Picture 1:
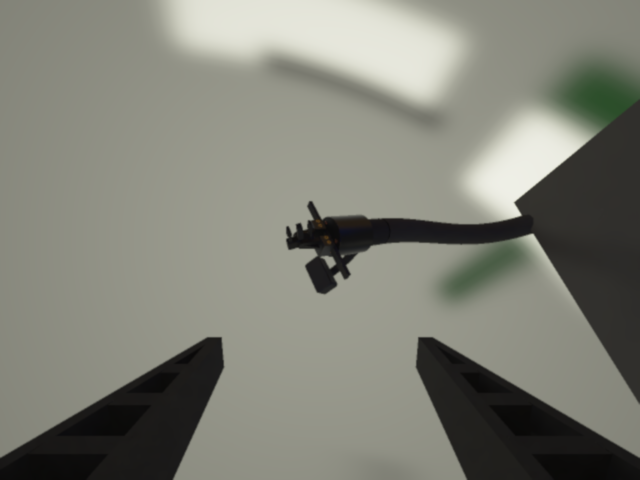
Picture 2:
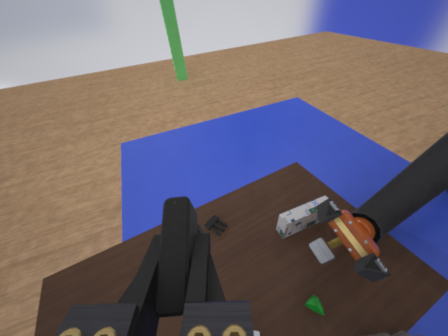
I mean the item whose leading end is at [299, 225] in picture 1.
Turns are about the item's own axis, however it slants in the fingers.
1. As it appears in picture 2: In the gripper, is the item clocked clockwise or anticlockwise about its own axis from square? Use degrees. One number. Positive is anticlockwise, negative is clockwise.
+3
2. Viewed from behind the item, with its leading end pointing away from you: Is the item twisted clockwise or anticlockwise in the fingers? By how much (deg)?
3° anticlockwise
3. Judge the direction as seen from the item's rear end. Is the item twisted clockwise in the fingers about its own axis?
No
